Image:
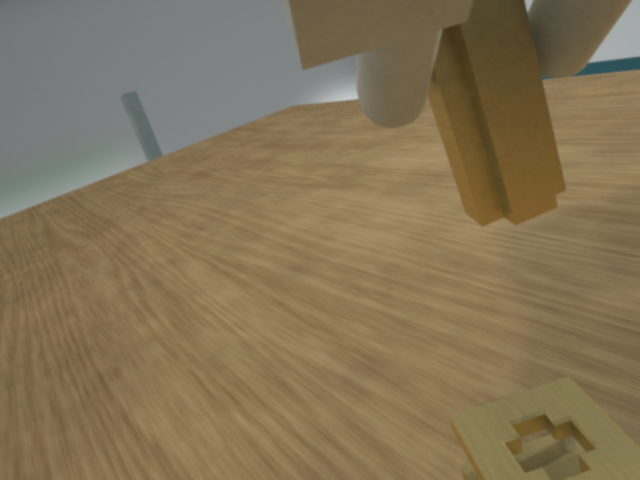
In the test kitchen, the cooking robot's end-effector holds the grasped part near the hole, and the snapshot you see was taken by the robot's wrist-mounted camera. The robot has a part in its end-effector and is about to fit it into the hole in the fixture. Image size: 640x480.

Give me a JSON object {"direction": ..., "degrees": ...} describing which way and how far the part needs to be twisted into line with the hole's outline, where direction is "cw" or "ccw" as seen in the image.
{"direction": "ccw", "degrees": 2}

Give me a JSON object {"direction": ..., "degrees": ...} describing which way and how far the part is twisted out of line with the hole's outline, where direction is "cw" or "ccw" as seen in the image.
{"direction": "cw", "degrees": 2}

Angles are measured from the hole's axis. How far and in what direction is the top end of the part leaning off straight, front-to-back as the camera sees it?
3° toward the camera

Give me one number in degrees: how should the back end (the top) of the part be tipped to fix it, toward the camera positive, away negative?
-3°

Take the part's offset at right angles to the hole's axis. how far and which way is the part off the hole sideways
1 mm left

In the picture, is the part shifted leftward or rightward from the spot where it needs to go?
It's shifted leftward.

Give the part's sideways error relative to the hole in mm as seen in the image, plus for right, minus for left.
-1 mm

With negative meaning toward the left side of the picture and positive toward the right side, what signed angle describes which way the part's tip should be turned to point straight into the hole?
-7°
